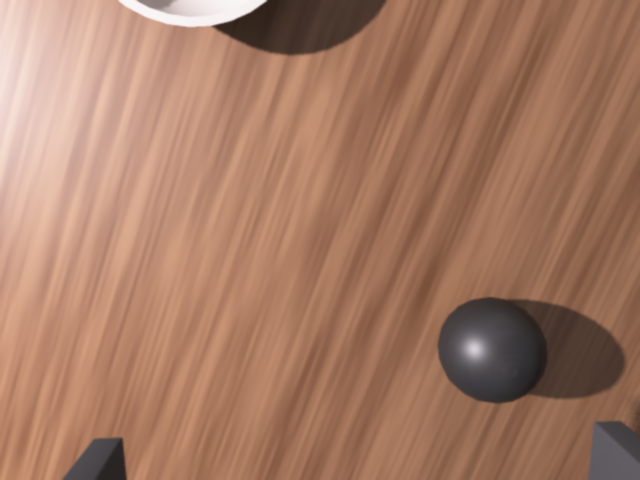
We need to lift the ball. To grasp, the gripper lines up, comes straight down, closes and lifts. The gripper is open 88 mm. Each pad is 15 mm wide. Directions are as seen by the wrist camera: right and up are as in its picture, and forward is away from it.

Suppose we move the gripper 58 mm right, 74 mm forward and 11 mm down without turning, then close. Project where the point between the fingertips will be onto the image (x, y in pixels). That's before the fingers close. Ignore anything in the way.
(513, 398)

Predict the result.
The fingers miss it, and close on air.
